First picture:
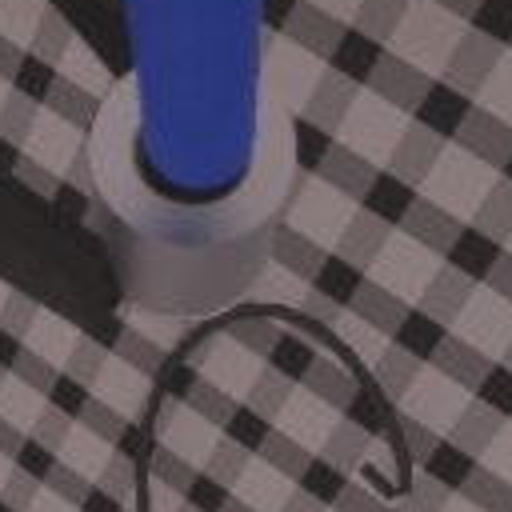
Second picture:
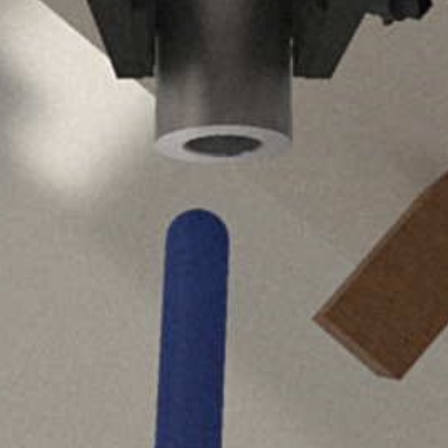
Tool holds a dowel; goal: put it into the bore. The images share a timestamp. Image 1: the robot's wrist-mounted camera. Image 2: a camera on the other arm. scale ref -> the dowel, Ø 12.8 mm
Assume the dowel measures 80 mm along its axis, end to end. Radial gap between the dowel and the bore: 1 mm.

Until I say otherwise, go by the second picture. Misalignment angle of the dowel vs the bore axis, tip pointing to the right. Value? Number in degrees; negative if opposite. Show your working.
Tip at x=198, y=209
30 mm back along its center line: x=192, y=361
If it were straight, that would be at x=198, y=361
The difference has a component of 6.7 px to the left
At about 5.14 px/mm, that's 6.7 / 5.14 = 1.3 mm
Its back end leans asin(1.3 / 30) = 2° that way, so its tip points to the right
=> 2
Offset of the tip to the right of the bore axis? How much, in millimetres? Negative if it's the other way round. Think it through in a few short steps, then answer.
Tip at x=198, y=209, bore at x=223, y=146
Gap along the axis ≈ 11.7 mm
Pushed straight in, it lands at x=198, y=152
Its miss has a component of 24.2 px to the left
Scale that way ≈ 5.05 px/mm
Offset = 24.2 / 5.05 = 4.8 mm
=> -4.8
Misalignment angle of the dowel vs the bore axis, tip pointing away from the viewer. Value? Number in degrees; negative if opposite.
4
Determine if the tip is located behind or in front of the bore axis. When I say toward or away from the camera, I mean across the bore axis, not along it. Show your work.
The second picture: tip at x=198, y=209, bore at x=223, y=146
The first picture: tip at x=200, y=154, bore at x=192, y=148
Let g be the gap along the axis, d the offset away from the second picture's camera, and s the offset to the right in the second picture
s ≈ -4.8 mm
In the second picture it looks 12.3 mm out along the axis: 0.96 g + 0.27 d + 0.01 s = 12.3
In the first picture it looks 1.0 mm across the axis (right is positive): 0.85 d + 0.52 s = 1.0
Solving: g = 11.7 mm, d = 4.1 mm
=> Behind
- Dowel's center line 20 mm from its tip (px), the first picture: x=197, y=72
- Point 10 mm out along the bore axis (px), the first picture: x=197, y=112
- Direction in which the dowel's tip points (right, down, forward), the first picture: [0.08, 0.22, 0.97]
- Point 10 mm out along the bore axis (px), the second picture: x=223, y=197
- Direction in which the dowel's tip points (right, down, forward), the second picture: [0.04, -0.99, 0.13]
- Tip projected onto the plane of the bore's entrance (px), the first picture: x=194, y=194
